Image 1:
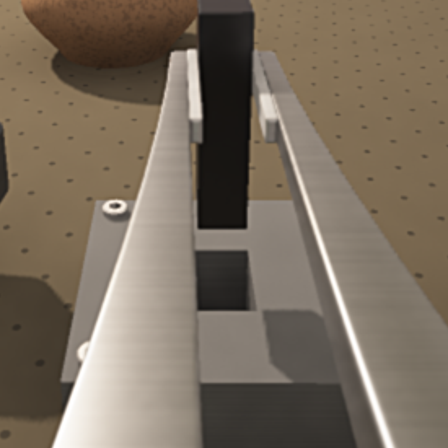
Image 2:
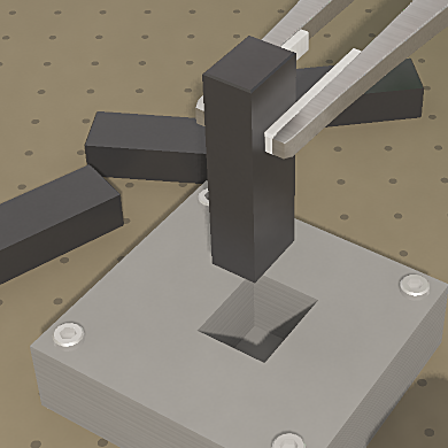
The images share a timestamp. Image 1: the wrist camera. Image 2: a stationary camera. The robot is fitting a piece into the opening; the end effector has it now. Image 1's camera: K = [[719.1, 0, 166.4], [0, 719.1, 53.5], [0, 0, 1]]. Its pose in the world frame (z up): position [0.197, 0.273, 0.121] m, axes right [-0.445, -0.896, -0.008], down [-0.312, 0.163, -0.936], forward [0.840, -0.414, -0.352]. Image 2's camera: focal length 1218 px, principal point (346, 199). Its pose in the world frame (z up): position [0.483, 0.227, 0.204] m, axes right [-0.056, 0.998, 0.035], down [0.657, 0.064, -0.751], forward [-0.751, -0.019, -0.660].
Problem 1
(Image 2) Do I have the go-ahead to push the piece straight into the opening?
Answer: Yes. It's lined up and straight, so slide it straight in.

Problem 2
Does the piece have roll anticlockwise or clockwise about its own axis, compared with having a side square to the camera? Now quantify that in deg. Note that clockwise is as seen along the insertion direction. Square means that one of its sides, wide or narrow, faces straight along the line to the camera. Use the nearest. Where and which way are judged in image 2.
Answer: clockwise, 35 deg
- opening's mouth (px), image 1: (214, 278)
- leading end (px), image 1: (220, 210)
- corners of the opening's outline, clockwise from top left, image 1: (177, 250), (247, 250), (257, 311), (177, 310)
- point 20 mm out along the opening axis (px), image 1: (216, 200)
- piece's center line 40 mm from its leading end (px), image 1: (223, 31)
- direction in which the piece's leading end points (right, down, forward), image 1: [0.01, 0.94, 0.35]
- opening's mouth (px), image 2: (258, 315)
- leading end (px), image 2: (253, 253)
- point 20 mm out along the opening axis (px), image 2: (257, 245)
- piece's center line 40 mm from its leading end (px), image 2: (250, 90)
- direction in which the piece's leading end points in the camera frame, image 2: [-0.04, 0.75, 0.66]
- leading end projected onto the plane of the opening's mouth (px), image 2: (255, 313)
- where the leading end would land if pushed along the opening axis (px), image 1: (218, 278)
